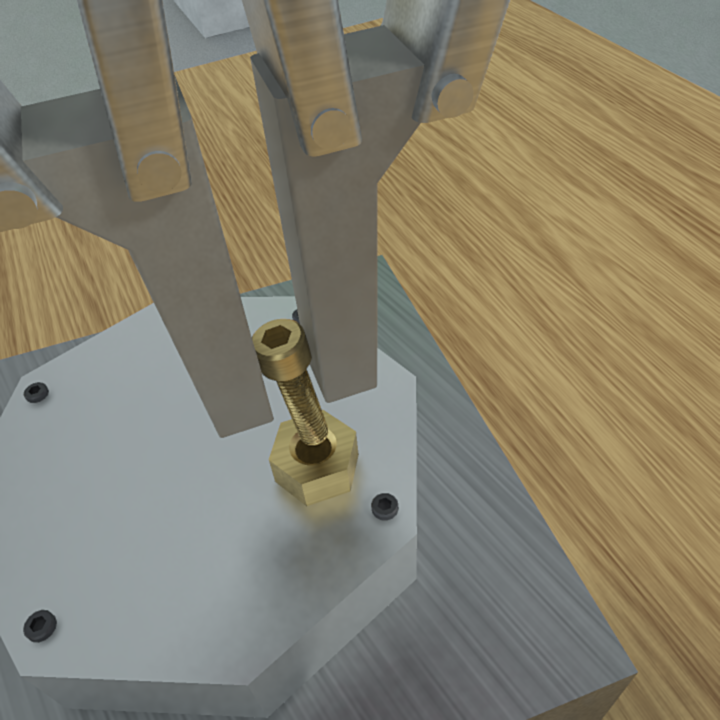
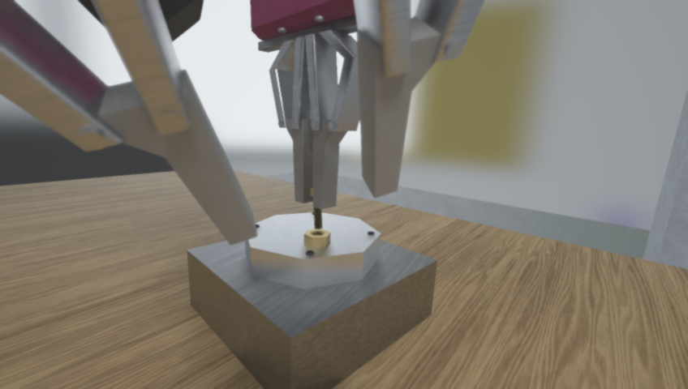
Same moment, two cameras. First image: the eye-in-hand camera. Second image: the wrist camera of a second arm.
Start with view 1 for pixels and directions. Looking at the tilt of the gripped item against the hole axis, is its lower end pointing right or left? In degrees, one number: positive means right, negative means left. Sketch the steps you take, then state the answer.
Lower end at (314, 433)
20 mm back along its center line: (289, 369)
If it were straight, that would be at (301, 364)
The difference has a component of 12.8 px left
At about 5.79 px/mm, that's 12.8 / 5.79 = 2.2 mm
Its rear end leans asin(2.2 / 20) = 6° that way, so its lower end points right
Answer: 6

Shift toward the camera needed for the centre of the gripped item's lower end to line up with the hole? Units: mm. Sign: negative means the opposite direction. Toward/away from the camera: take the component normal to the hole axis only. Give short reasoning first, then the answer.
View 1: lower end at (314, 433), hole at (312, 445)
View 2: lower end at (318, 228), hole at (317, 233)
Let g be the gap along the axis, d the offset away from view 1's camera, and s the offset to the right in view 1
s ≈ 0.8 mm
In view 1 it looks 2.2 mm out along the axis: 0.59 g + 0.81 d = 2.2
In view 2 it looks 3.2 mm out along the axis: 0.94 g + 0.18 d - 0.28 s = 3.2
Solving: g = 3.6 mm, d = 0.1 mm
Answer: 0.1

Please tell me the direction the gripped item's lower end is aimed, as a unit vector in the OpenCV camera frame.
[0.17, 0.63, 0.75]

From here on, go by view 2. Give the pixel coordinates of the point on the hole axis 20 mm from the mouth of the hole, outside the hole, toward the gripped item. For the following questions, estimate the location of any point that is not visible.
(318, 204)

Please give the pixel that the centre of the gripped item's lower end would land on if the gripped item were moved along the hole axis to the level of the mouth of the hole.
(318, 233)

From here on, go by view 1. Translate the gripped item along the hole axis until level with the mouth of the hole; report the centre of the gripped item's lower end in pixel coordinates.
(316, 443)

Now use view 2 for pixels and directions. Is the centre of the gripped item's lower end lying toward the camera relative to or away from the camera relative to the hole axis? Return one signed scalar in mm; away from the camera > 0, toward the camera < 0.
-0.6
